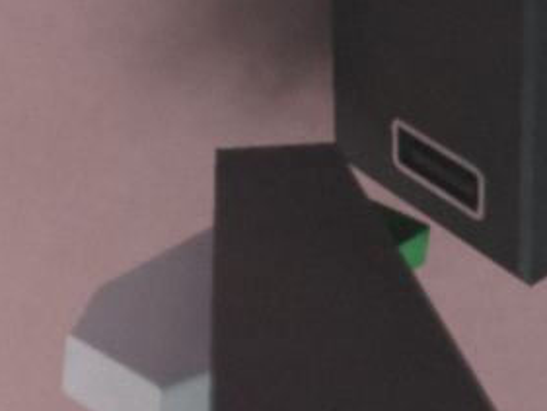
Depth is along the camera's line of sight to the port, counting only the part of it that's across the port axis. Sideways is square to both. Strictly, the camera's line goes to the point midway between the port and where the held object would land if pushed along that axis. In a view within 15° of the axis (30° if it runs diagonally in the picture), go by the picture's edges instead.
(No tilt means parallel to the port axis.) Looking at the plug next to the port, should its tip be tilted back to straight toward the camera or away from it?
Its tip should be tilted back toward the camera.
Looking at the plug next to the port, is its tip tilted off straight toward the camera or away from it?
Its tip is tilted off away from the camera.
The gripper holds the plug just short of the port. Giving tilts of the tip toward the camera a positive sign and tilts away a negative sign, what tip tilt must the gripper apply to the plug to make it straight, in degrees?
+19.3°
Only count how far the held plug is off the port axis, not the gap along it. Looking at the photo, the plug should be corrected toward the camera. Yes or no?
Yes
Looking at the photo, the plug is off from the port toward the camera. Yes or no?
No
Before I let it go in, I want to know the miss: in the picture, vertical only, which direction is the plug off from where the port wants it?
Down
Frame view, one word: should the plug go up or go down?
up
